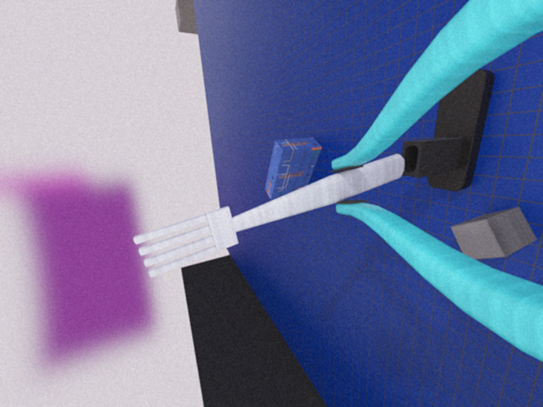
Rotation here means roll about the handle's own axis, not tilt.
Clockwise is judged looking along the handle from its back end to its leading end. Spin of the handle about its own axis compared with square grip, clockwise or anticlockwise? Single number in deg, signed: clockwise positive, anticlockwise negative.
+17
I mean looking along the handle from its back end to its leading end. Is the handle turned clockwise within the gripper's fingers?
Yes
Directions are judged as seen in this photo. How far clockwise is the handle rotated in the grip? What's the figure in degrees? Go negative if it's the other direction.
+17
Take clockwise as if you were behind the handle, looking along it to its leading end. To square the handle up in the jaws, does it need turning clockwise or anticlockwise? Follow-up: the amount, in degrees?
Anticlockwise, 17°
